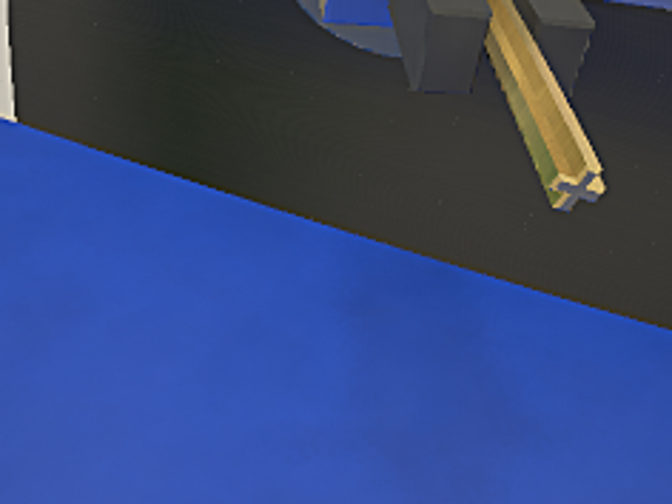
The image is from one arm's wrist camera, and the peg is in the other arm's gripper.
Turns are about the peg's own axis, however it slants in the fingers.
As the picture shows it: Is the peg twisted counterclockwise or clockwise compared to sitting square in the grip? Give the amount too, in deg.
clockwise, 17 deg
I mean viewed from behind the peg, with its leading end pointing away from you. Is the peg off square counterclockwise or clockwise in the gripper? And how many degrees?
counterclockwise, 17 deg
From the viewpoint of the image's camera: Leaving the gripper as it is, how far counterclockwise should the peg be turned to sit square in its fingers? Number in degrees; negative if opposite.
17
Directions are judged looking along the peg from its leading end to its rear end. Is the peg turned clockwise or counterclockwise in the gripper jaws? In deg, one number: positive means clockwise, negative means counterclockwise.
17
